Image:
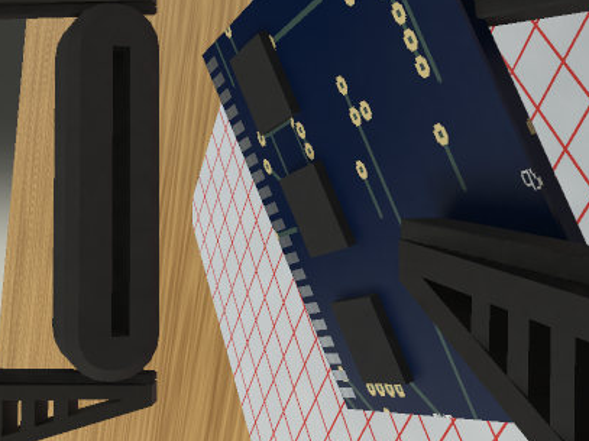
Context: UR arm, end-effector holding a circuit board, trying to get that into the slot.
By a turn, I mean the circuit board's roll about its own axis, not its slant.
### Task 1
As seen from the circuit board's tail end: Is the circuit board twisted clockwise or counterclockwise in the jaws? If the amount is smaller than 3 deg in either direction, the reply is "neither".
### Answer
counterclockwise
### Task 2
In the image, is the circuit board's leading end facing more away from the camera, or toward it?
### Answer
away
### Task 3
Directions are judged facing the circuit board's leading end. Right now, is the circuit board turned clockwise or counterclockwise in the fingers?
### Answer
clockwise
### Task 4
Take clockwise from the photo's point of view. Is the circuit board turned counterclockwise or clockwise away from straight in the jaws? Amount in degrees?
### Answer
counterclockwise, 20 deg
